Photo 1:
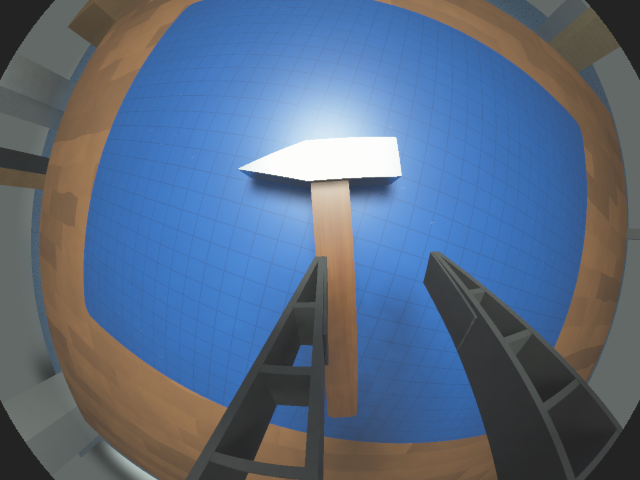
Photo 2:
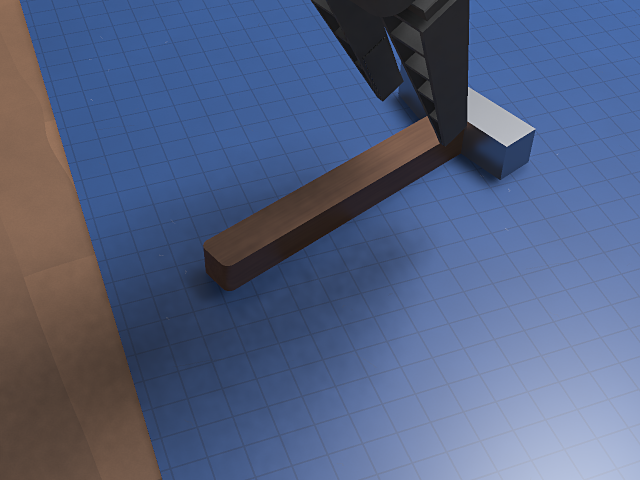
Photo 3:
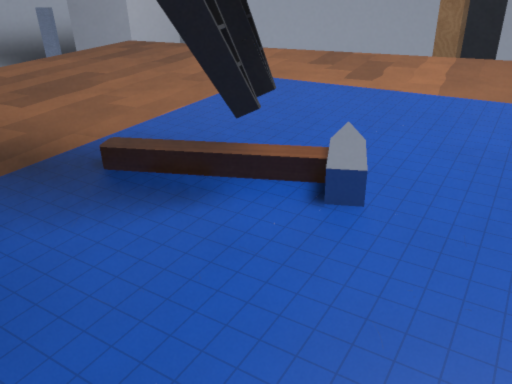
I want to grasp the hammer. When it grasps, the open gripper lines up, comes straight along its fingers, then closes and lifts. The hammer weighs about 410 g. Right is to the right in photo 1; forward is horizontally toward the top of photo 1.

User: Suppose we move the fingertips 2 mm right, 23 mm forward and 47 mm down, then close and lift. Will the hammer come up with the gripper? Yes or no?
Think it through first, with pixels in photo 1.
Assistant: Open fingertips: (330, 221) and (398, 219)
Their height above the table: 11 mm
Way in: a finger hits the hammer at (329, 242).
Answer: No

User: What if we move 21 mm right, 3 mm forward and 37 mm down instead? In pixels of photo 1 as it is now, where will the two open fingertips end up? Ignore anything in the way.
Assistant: (364, 255) and (432, 251)

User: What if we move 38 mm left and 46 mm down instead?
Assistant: (267, 258) and (336, 256)

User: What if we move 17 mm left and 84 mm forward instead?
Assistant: (291, 89) and (381, 87)

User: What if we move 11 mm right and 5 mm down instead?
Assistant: (353, 270) and (442, 265)

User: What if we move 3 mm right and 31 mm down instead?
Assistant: (332, 262) and (408, 259)

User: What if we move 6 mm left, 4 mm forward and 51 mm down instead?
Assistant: (318, 251) and (385, 249)

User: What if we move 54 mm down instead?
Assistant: (328, 257) and (392, 254)
